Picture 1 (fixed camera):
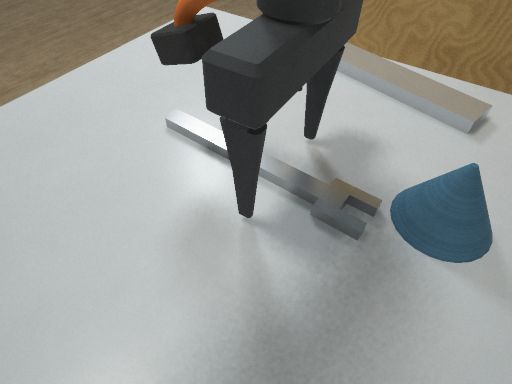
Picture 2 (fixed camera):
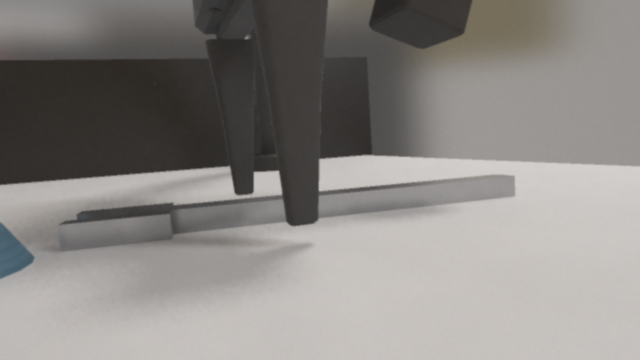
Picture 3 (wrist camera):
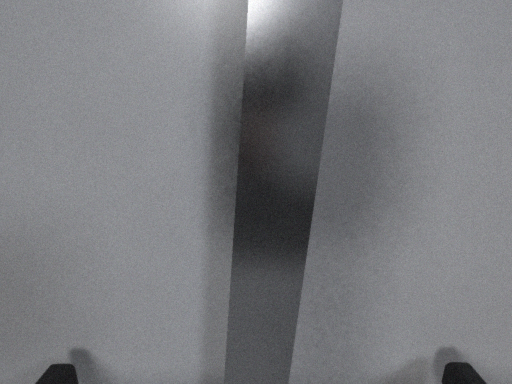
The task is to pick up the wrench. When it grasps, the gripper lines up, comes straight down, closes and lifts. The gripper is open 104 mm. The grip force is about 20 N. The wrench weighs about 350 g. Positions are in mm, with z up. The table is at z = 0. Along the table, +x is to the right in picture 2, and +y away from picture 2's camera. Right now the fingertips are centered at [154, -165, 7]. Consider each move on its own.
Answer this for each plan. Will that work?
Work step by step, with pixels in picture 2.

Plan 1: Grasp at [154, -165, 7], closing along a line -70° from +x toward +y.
Open fingertips: [245, 194] and [299, 222]
Their height above the table: 7 mm
Way in: clear.
The fingers overlap it by 3 mm from their tips.
Width at the pads: 17 mm
Once gripped, the pads press on it about 5° from head-on.
Weight: about 350 g
Center of mass: [296, 206], 14 mm horizontally from the middle of where it's gripped
The pads can hold that.
Answer: Yes

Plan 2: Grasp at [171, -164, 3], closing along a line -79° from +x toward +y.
Open fingertips: [289, 198] and [324, 232]
Their height above the table: 3 mm
Way in: clear.
The fingers overlap it by 7 mm from their tips.
Width at the pads: 18 mm
Once gripped, the pads press on it head-on.
Weight: about 350 g
Center of mass: [296, 206], 3 mm horizontally from the middle of where it's gripped
The pads can hold that.
Answer: Yes
